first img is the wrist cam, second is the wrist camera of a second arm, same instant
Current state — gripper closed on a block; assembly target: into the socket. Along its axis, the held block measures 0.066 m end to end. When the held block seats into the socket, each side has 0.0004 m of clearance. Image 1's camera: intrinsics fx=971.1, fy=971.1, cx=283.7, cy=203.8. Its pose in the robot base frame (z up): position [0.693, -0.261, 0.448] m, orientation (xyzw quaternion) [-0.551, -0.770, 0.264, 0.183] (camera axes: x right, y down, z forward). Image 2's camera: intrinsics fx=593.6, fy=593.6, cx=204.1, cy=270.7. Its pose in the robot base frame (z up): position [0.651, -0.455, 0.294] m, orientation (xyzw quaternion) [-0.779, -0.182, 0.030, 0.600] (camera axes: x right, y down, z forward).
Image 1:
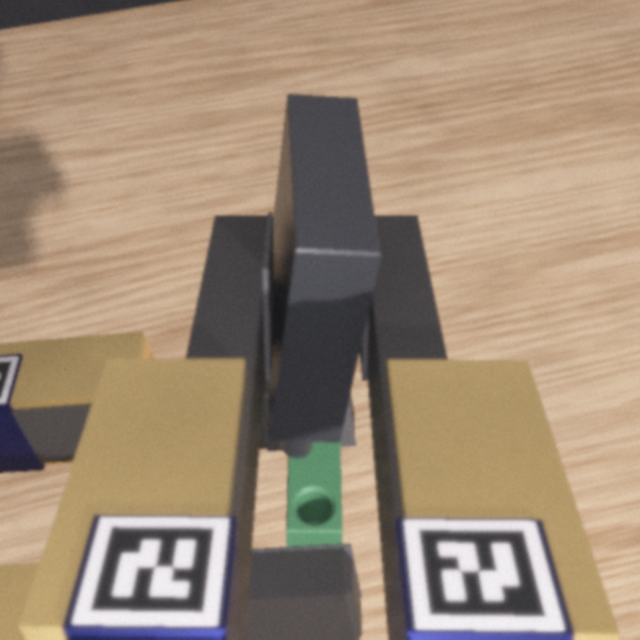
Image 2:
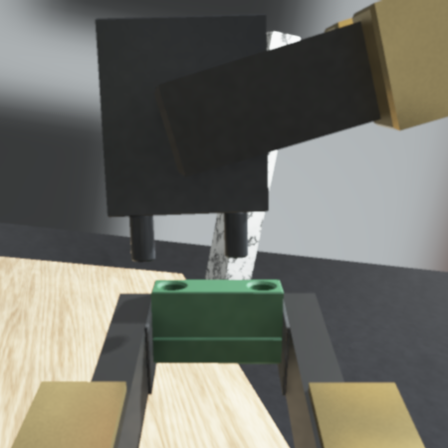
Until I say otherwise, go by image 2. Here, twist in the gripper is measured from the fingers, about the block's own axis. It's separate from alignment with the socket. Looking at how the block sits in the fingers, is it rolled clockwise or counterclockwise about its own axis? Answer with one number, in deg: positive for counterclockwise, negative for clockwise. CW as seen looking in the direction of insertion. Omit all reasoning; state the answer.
3.0

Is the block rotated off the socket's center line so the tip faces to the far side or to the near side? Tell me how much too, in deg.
near side, 6.6°

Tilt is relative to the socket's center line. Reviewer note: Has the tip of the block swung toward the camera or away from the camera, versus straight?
The tip has swung 6.6° toward the camera.

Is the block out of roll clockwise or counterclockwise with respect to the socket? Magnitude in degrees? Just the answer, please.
counterclockwise, 2.9°

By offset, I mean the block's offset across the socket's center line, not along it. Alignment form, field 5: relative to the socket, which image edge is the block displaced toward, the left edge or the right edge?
Left edge

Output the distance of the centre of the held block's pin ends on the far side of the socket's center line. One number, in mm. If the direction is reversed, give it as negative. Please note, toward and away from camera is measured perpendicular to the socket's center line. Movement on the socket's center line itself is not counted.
-4.5

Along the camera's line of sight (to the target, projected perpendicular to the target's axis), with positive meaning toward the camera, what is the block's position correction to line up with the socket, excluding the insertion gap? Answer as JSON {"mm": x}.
{"mm": -4.5}

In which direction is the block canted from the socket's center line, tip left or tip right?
right

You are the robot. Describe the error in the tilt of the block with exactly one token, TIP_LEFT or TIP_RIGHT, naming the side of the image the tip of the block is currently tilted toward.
TIP_RIGHT
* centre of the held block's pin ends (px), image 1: [293, 394]
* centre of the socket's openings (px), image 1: [314, 450]
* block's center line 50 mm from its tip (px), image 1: [319, 232]
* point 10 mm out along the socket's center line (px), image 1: [314, 424]
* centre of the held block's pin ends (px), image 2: [190, 258]
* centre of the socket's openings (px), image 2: [217, 285]
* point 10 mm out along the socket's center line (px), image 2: [217, 254]
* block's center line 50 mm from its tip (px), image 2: [183, 83]
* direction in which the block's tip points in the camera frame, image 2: [0.03, 0.98, 0.18]
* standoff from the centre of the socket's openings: 10.0 mm
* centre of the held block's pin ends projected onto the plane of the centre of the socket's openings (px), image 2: [190, 290]
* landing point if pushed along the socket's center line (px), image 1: [294, 420]
